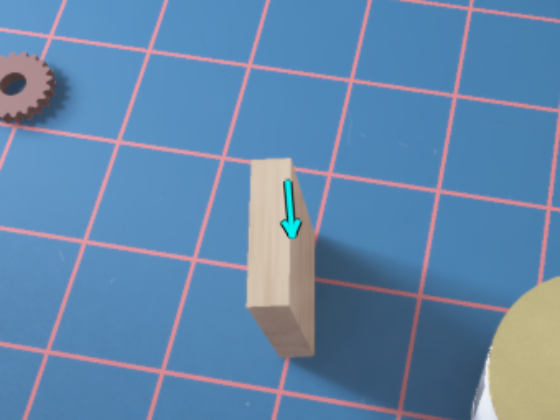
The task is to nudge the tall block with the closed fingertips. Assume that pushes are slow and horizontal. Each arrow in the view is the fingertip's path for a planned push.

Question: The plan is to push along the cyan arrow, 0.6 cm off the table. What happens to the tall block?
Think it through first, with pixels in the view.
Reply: The push goes from [287, 182] to [292, 235].
In the view, it goes mostly down.
The center of mass is at [285, 265]. Projected to the push's height, it's at [296, 289].
The push's line passes through the center of mass.
Pushing down, through the center of mass, slides it with almost no turn.
Answer: It slides along with almost no turn.
